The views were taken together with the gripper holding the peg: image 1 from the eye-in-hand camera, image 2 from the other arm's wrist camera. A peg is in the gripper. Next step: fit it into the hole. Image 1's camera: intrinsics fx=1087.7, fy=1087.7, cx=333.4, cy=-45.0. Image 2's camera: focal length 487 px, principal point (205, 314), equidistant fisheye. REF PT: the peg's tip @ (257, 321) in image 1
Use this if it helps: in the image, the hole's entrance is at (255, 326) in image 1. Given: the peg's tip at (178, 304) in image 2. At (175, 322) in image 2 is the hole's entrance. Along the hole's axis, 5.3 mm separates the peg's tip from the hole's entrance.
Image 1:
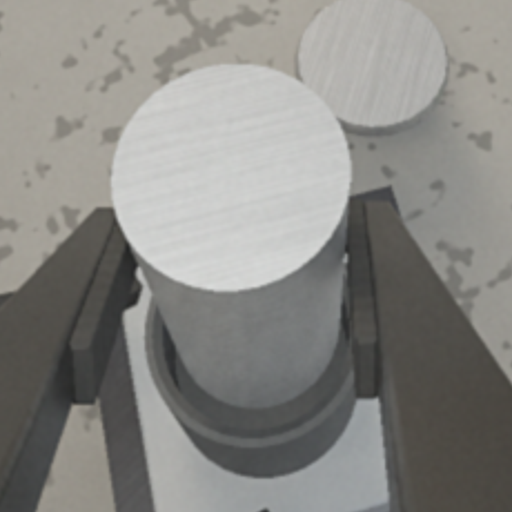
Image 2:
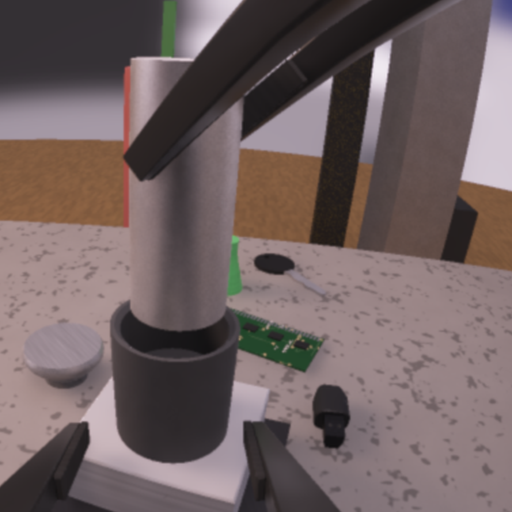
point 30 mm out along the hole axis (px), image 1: (243, 272)
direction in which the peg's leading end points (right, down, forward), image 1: [-0.01, 0.54, 0.84]
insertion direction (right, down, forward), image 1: [-0.01, 0.53, 0.85]
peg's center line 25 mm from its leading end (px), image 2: (181, 214)
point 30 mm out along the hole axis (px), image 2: (179, 216)
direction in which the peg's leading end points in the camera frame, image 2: [-0.06, 0.85, 0.52]
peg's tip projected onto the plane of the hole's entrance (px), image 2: (177, 321)
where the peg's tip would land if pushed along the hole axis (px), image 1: (259, 329)
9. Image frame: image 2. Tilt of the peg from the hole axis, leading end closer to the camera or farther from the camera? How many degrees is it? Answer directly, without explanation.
1 degree closer
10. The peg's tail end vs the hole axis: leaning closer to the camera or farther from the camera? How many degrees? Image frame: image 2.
1 degree farther
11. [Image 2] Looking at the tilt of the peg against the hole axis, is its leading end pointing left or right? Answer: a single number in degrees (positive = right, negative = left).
0
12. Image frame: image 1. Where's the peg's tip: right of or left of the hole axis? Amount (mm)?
0.6 mm right
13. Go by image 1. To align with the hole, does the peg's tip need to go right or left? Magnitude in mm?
0.6 mm left
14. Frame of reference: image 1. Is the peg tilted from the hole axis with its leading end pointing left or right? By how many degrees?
0 degrees
